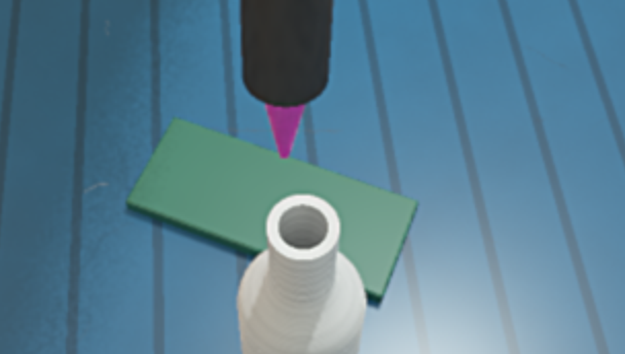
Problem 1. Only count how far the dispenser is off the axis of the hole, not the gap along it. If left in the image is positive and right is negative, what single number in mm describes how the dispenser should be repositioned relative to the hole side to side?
-3.7 mm
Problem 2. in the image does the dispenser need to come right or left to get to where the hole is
right
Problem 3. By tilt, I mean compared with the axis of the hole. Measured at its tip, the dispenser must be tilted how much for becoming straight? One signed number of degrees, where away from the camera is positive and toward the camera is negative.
+6°
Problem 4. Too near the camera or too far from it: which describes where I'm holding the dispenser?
Too near the camera.
